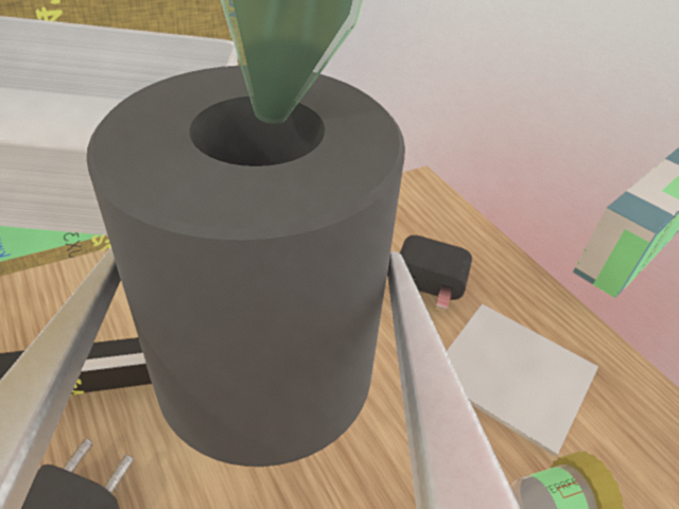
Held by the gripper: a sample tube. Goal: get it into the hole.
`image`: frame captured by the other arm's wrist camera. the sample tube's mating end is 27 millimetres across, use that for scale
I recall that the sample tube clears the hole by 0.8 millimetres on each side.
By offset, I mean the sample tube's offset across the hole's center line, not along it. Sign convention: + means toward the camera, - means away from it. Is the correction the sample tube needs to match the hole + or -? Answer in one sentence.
The correction is +.
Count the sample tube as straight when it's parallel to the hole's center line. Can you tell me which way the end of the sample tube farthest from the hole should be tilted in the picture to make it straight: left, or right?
Left
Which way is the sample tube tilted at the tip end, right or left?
Left
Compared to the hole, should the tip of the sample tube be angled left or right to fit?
Right.
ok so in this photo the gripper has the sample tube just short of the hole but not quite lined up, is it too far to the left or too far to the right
too far to the right
